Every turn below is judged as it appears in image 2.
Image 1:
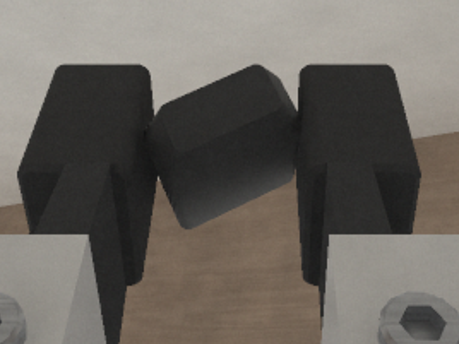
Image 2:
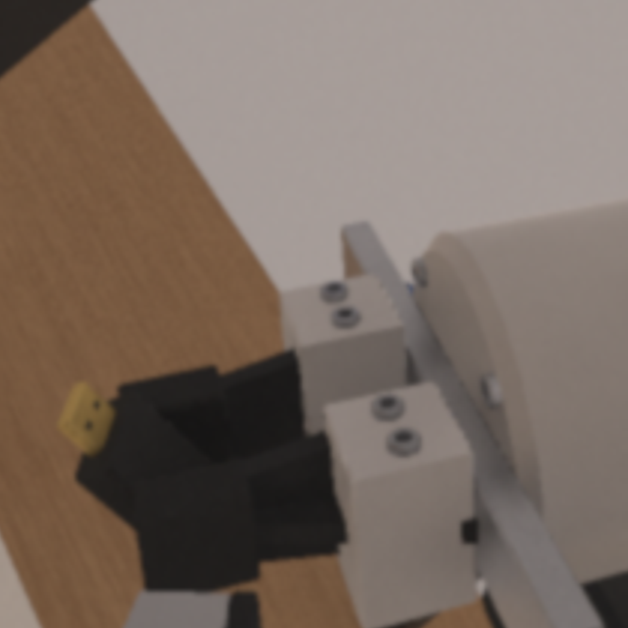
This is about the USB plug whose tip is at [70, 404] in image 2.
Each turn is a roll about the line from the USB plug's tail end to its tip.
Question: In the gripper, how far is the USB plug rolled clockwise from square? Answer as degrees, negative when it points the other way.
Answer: 26
